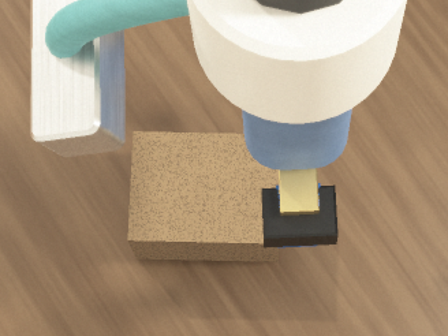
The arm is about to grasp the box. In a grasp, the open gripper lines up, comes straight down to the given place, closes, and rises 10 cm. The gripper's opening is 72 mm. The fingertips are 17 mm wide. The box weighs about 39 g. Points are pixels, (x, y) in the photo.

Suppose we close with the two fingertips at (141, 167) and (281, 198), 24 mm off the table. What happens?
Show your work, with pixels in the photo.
Way in: a finger hits the box at (132, 141).
Answer: A finger hits the box on the way in.
